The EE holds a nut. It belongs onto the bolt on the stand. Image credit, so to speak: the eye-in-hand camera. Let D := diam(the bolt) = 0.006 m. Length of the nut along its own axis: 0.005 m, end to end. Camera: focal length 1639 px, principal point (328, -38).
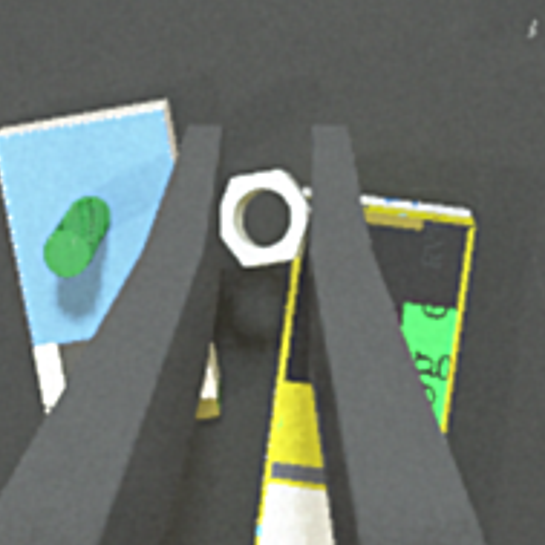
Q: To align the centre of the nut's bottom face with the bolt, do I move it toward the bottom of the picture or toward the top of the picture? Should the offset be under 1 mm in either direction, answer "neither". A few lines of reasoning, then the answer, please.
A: Leading end at (271, 219), bolt at (66, 254)
Gap along the axis ≈ 7.9 mm
Pushed straight on, it lands at (273, 204)
Its miss has a component of 50.2 px toward the top of the picture
Scale that way ≈ 8.23 px/mm
Offset = 50.2 / 8.23 = 6.1 mm
Answer: Down
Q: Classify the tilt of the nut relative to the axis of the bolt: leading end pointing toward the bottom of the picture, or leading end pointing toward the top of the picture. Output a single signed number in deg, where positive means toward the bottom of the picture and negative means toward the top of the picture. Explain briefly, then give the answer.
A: Leading end at (271, 219)
10 mm back along its center line: (253, 215)
If it were straight, that would be at (268, 241)
The difference has a component of 24.5 px toward the top of the picture
At about 9.05 px/mm, that's 24.5 / 9.05 = 2.7 mm
Its rear end leans asin(2.7 / 10) = 16° that way, so its leading end points toward the bottom of the picture
Answer: 16
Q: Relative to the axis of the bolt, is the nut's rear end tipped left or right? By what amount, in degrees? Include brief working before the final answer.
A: Leading end at (271, 219)
10 mm back along its center line: (253, 215)
If it were straight, that would be at (268, 241)
The difference has a component of 14.6 px left
At about 9.2 px/mm, that's 14.6 / 9.2 = 1.6 mm
Its rear end leans asin(1.6 / 10) = 9° that way, so its leading end points right
Answer: Left, 9°
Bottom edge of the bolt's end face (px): (66, 278)
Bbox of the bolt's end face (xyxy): [42, 230, 90, 278]
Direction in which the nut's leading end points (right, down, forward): [0.16, 0.20, 0.97]
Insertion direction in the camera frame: [0.00, -0.08, 1.00]
